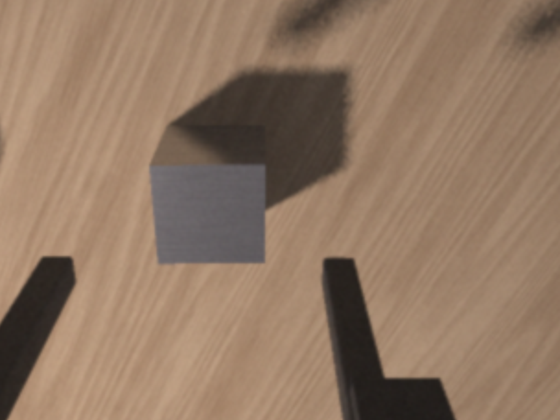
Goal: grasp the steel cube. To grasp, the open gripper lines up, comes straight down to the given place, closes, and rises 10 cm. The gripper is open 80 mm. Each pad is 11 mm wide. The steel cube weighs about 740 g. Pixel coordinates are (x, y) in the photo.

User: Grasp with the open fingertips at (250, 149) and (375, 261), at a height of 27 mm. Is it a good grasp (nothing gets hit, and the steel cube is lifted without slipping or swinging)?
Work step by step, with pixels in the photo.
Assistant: Way in: a finger hits the steel cube at (237, 174).
Answer: No.
